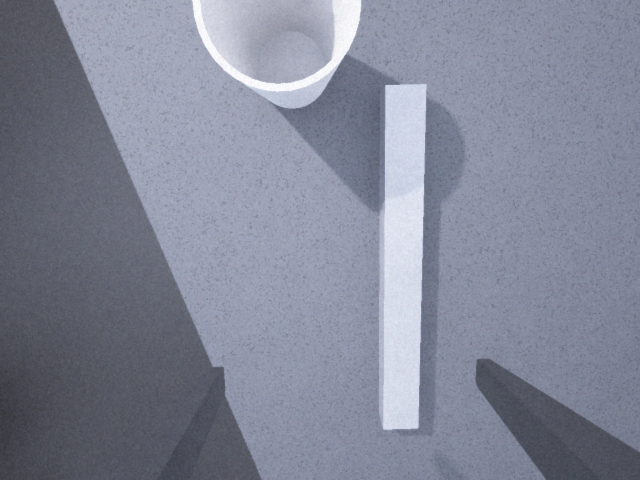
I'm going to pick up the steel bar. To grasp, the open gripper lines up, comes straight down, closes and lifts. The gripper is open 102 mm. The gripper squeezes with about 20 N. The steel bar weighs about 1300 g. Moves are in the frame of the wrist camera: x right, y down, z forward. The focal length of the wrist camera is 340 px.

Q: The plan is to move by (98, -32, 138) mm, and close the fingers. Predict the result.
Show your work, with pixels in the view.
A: Open fingertips: (393, 269) and (518, 266)
Their height above the table: 8 mm
Way in: a finger hits the steel bar at (393, 280).
Answer: A finger hits the steel bar on the way in.

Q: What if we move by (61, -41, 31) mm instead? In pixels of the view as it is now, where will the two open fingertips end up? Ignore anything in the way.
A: (365, 271) and (569, 265)

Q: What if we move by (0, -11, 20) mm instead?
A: (236, 338) and (456, 331)
